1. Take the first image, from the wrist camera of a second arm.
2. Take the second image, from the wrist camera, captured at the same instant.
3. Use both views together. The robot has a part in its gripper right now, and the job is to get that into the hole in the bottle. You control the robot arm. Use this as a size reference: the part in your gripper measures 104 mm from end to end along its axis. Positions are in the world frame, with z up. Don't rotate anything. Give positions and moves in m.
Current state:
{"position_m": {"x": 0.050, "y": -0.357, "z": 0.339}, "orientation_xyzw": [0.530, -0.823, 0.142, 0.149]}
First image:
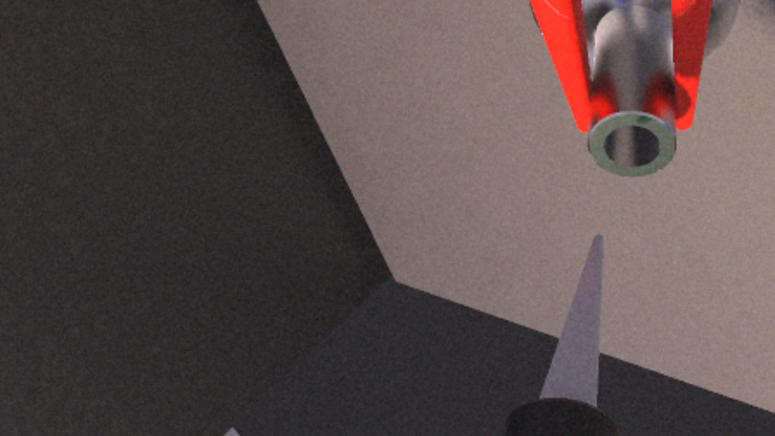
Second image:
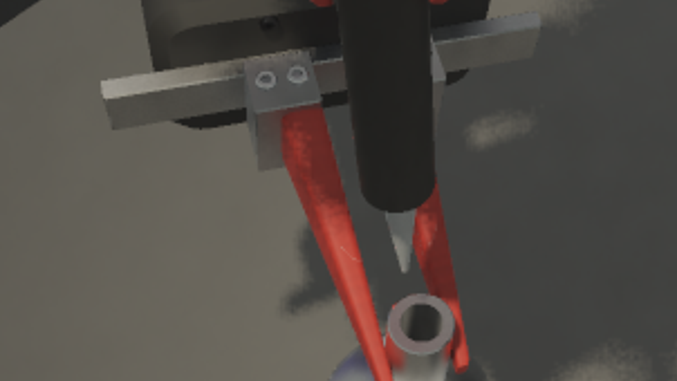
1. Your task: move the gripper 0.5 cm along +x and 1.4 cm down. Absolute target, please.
{"x": 0.055, "y": -0.357, "z": 0.325}
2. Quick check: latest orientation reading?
[0.530, -0.823, 0.142, 0.149]
